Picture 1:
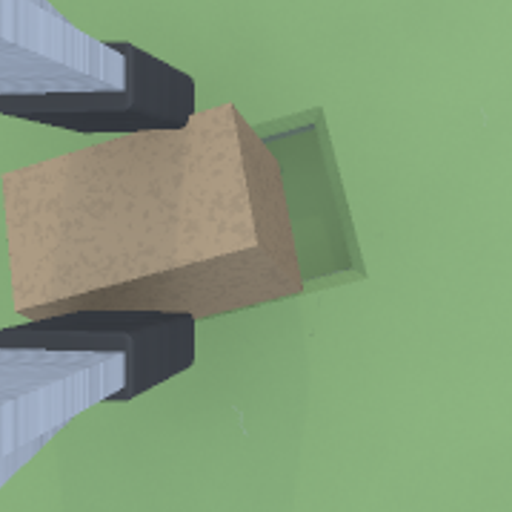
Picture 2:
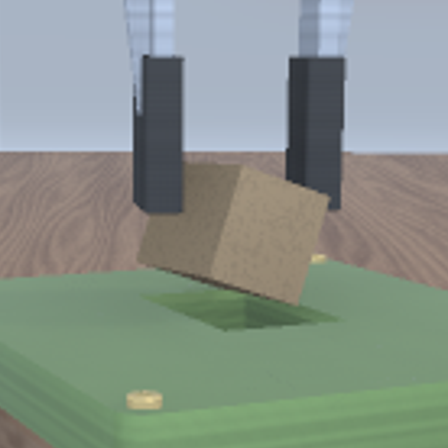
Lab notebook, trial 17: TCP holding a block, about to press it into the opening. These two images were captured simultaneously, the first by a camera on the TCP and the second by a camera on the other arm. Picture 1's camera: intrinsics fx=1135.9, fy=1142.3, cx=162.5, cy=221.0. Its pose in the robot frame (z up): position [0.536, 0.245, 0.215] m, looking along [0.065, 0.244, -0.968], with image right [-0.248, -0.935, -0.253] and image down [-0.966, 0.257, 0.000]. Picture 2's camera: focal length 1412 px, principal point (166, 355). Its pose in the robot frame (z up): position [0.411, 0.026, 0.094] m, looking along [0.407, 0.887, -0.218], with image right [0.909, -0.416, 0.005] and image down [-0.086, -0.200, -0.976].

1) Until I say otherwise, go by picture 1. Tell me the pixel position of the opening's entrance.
(215, 226)
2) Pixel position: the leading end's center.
(181, 255)
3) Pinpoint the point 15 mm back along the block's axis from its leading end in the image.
(144, 225)
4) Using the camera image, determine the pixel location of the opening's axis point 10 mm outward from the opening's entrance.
(201, 227)
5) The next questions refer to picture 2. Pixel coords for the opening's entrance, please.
(238, 307)
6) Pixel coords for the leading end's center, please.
(213, 283)
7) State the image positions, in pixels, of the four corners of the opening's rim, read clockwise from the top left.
(149, 296), (245, 289), (334, 319), (229, 328)
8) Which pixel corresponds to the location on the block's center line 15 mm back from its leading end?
(234, 214)
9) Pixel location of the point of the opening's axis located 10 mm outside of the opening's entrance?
(238, 260)
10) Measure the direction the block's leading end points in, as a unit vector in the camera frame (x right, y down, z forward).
[-0.29, 0.96, 0.02]
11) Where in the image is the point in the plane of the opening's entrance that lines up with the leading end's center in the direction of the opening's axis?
(213, 304)
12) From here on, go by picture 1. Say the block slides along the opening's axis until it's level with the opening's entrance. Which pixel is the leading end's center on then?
(188, 254)
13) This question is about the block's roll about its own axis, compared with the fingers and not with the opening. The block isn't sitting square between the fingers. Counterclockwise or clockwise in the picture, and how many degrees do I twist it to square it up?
Clockwise, 16°
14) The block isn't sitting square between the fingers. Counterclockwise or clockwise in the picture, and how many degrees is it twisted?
Counterclockwise, 16°
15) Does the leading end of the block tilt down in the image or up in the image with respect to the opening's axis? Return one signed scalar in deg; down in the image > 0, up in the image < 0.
+18
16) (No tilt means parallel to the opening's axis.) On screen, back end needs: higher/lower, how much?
Lower, 18°
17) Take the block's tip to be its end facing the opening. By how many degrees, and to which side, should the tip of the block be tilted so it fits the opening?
8° to the left
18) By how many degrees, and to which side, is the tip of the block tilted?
8° to the right
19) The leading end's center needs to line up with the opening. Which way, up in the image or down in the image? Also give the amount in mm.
4 mm up
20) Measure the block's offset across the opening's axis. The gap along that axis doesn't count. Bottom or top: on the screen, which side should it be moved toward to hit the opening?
top
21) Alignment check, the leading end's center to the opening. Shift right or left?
right
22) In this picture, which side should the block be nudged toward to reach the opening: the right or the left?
It should be nudged toward the right.
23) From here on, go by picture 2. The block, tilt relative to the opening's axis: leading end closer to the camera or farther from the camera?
closer
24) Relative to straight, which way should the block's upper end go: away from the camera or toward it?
Its upper end should go toward the camera.
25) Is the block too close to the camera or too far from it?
Too far
